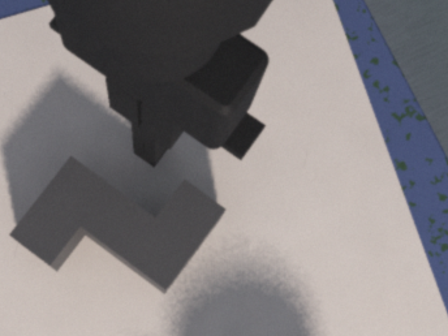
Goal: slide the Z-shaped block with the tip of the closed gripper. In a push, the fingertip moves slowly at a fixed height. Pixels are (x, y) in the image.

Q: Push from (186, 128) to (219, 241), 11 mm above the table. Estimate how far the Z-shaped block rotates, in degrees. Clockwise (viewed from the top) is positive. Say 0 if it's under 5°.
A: 22
